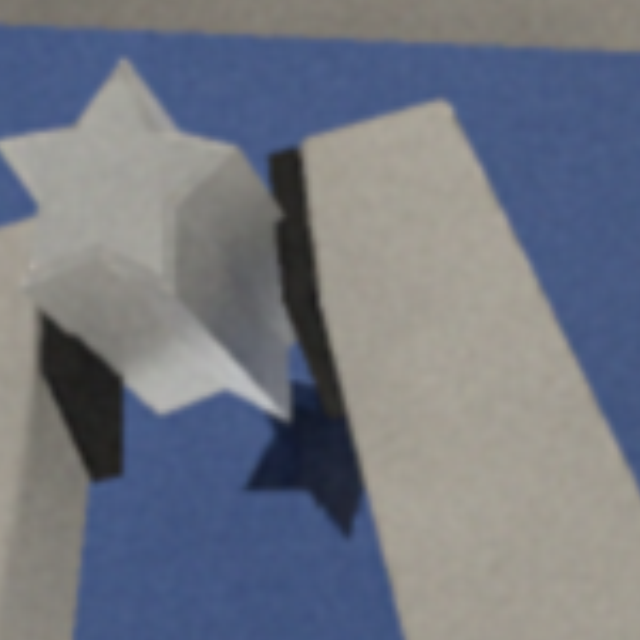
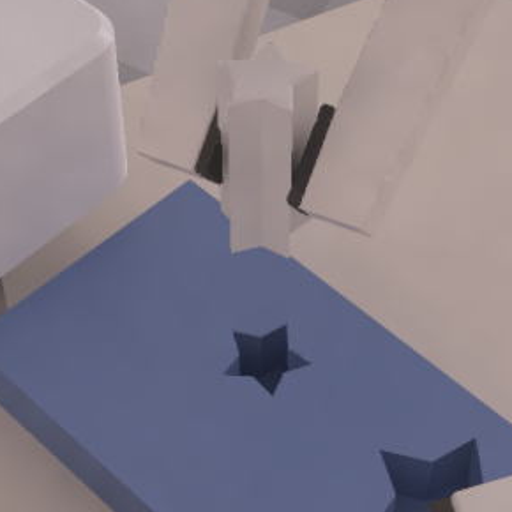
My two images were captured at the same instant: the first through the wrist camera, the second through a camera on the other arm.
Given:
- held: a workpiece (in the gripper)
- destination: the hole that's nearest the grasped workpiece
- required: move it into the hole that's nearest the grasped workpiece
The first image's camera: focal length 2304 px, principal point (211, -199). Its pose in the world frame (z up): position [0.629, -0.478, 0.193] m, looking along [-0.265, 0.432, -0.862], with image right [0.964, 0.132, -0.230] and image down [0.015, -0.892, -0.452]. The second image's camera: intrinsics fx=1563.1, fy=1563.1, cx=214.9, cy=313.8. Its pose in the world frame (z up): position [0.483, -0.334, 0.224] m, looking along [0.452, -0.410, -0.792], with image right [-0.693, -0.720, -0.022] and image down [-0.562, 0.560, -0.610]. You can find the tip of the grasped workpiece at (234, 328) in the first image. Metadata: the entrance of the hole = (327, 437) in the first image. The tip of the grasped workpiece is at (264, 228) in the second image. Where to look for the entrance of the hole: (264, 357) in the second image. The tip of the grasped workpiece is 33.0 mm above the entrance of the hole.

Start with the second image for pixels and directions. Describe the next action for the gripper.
Twist the workpiece 20 deg clockwise, as seen from its back end. Then slide it straight in.
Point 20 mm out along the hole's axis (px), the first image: (275, 377)
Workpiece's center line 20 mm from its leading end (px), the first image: (159, 241)
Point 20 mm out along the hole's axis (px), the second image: (265, 281)
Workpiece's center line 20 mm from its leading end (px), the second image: (265, 134)
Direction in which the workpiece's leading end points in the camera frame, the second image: [0.02, 0.61, 0.79]
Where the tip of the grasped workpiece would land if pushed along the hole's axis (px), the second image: (264, 357)
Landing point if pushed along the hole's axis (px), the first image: (327, 436)
